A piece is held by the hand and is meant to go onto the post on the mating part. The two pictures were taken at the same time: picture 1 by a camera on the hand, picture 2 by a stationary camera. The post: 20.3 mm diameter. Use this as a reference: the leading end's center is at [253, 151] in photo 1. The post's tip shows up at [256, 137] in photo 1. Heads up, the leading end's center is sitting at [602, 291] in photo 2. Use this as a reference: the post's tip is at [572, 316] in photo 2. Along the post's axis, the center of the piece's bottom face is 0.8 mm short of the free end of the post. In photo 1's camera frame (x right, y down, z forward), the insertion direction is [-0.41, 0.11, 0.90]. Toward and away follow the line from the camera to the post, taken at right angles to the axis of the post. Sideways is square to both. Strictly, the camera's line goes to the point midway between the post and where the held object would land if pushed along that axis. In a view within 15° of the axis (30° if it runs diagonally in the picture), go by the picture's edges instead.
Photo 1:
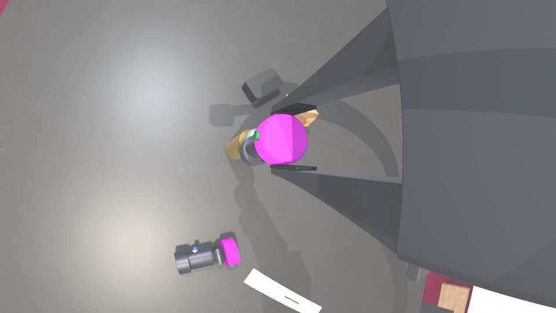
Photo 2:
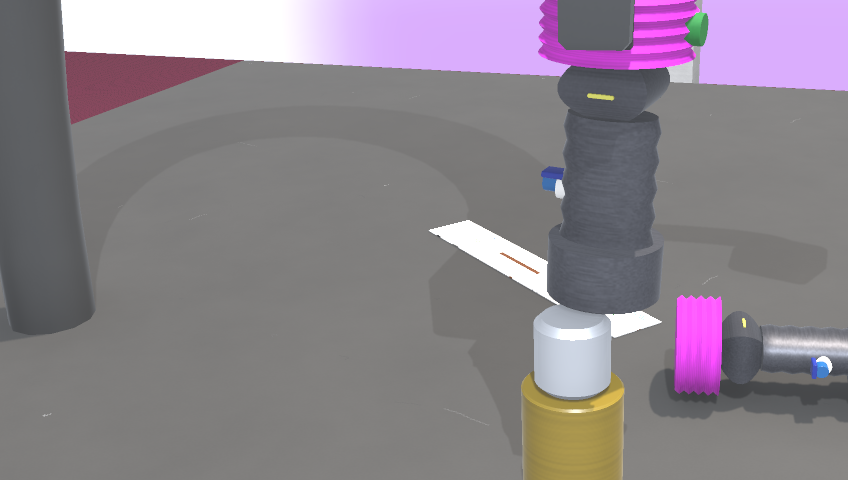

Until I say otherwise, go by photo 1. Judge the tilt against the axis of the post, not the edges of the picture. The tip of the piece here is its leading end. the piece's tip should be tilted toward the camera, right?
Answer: yes

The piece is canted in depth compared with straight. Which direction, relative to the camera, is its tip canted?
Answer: Away from the camera

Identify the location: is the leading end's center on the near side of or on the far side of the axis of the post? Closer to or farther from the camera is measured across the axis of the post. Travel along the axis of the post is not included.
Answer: Near side
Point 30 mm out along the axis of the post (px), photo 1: [267, 131]
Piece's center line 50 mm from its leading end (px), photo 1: [270, 144]
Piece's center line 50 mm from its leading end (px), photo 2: [612, 112]
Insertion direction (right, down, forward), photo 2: [0.05, 0.93, 0.36]
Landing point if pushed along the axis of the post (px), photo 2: [602, 293]
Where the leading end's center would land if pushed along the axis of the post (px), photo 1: [252, 151]
